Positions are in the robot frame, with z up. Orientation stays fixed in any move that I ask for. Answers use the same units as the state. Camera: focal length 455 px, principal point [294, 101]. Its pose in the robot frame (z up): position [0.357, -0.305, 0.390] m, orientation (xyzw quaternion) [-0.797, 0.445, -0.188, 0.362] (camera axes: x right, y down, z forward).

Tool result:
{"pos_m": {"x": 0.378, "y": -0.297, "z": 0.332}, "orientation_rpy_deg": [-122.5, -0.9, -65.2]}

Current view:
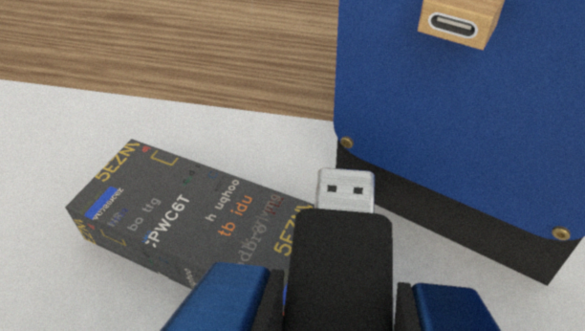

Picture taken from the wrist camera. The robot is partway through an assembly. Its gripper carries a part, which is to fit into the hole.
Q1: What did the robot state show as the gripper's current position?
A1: {"x": 0.378, "y": -0.297, "z": 0.332}

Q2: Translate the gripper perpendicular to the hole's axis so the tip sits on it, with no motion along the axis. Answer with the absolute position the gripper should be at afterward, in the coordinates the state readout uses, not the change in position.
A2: {"x": 0.378, "y": -0.299, "z": 0.336}

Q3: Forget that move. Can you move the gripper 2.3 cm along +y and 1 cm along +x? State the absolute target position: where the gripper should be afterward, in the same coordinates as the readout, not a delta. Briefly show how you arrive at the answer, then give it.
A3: Now at {"x": 0.378, "y": -0.297, "z": 0.332}
Move by {"x": 0.010, "y": 0.023, "z": 0.000}
x: 0.378 + 0.010 = 0.388
y: -0.297 + 0.023 = -0.274
z: 0.332 + 0.000 = 0.332
=> {"x": 0.388, "y": -0.274, "z": 0.332}
